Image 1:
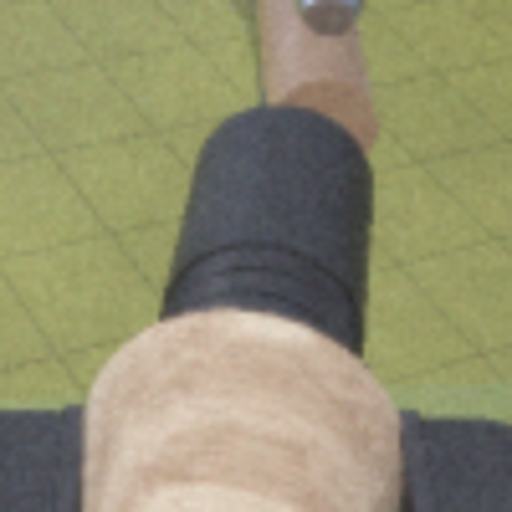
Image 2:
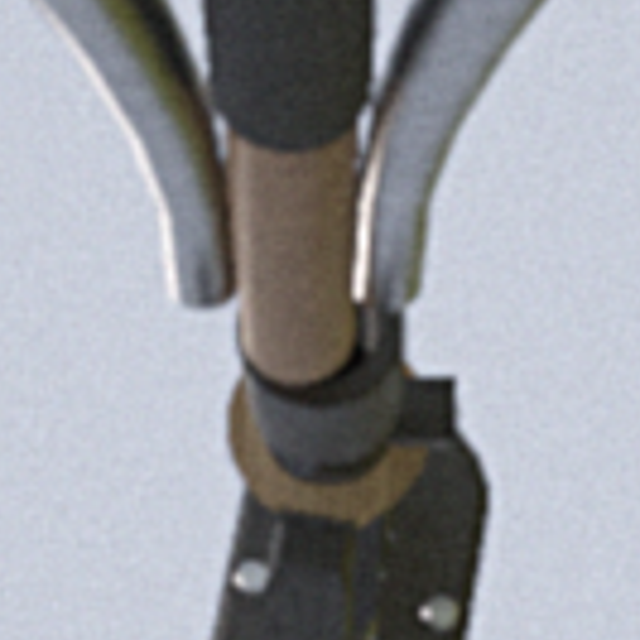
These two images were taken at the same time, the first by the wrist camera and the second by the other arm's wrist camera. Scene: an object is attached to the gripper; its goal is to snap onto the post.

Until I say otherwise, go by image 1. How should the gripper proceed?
Tilt the object's back end 7.2 deg right, pivoting on its leading end. Shift the object 4 mm right and 1 mm towards the camera. Then slide it straight on.
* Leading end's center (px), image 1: [283, 182]
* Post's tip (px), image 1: [323, 128]
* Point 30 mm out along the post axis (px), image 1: [352, 326]
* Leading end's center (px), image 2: [319, 326]
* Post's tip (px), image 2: [296, 330]
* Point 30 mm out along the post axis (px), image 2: [299, 453]
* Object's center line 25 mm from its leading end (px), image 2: [326, 398]
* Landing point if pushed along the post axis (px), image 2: [319, 293]
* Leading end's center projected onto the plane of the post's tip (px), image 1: [279, 141]
